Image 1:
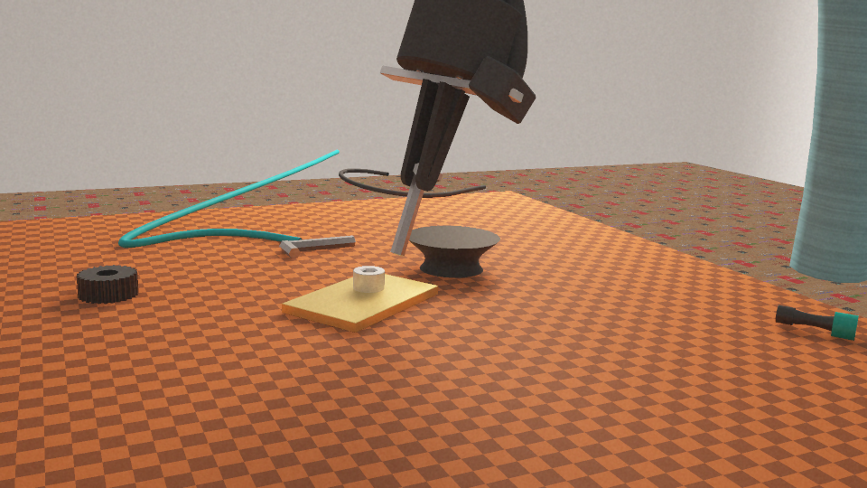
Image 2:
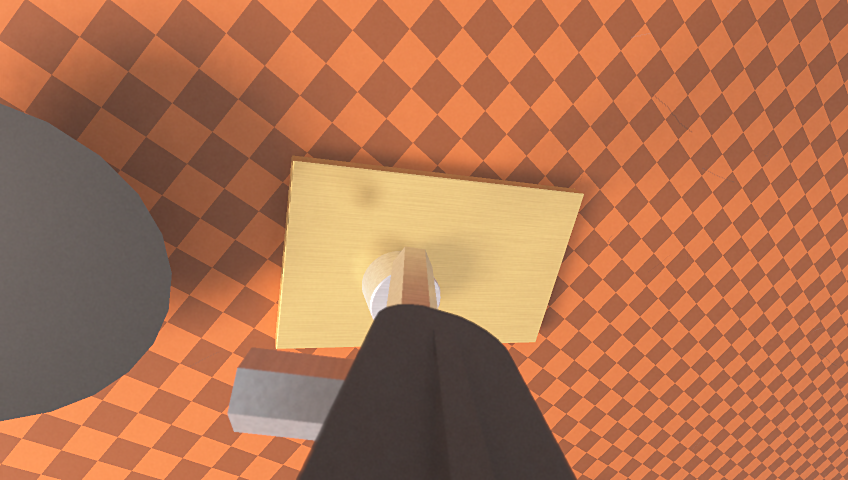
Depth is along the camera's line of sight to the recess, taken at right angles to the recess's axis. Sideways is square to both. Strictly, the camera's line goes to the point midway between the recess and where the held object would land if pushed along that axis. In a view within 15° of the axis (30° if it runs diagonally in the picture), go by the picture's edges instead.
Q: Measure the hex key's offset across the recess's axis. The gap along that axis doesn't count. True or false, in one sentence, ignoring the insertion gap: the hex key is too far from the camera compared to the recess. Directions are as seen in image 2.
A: False, it is not too far from the camera.
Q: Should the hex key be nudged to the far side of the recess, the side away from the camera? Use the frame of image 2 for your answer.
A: Yes
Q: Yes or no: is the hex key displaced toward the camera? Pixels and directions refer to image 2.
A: Yes
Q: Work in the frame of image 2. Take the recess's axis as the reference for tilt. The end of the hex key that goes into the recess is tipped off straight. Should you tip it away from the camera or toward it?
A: toward
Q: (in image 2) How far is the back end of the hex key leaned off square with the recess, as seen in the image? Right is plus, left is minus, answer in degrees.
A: -10°
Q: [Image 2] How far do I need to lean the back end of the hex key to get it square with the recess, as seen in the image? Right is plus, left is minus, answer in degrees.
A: 10°
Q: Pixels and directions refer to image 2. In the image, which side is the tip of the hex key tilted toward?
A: Right
